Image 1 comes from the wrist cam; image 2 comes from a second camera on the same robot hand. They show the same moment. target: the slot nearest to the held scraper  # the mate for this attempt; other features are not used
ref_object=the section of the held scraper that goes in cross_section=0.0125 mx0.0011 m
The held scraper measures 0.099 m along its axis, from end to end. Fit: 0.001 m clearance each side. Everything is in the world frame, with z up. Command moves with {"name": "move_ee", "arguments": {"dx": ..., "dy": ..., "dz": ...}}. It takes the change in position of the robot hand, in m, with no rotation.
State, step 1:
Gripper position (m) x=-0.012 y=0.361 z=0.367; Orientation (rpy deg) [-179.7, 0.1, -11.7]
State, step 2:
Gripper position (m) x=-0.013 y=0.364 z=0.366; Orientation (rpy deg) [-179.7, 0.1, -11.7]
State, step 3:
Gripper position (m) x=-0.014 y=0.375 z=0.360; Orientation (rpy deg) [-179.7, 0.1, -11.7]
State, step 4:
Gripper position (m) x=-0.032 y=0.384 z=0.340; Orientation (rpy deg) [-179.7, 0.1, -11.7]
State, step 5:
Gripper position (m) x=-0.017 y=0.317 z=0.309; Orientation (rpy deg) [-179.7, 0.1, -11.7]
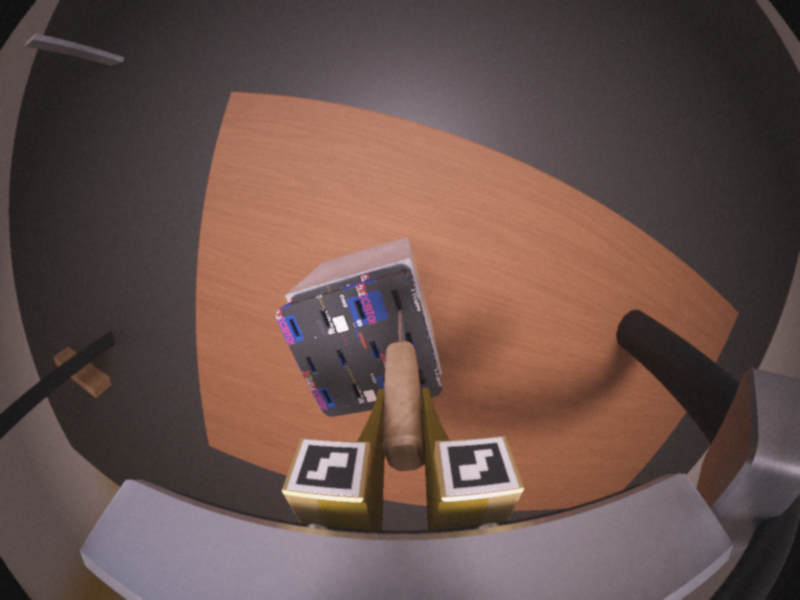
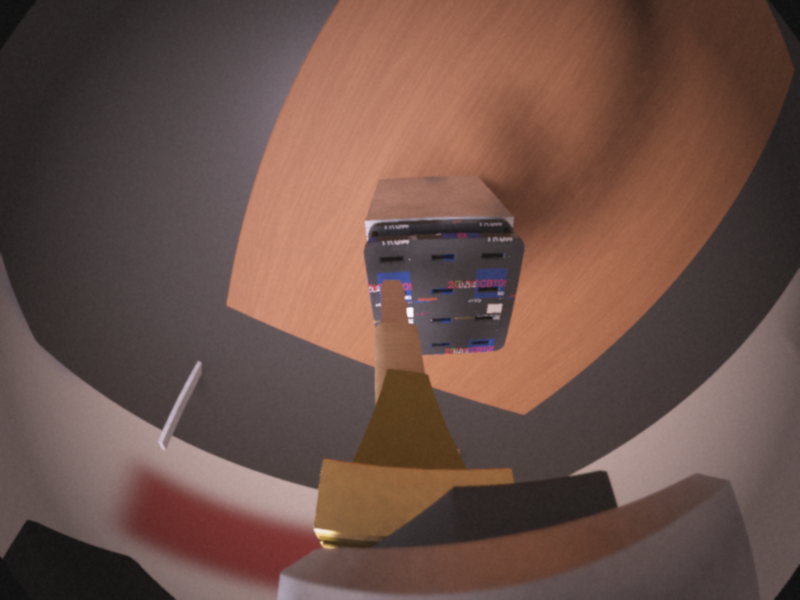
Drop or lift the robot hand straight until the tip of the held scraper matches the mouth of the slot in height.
{"name": "move_ee", "arguments": {"dx": 0.000, "dy": 0.000, "dz": -0.028}}
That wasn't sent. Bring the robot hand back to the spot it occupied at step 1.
{"name": "move_ee", "arguments": {"dx": 0.005, "dy": 0.044, "dz": 0.058}}
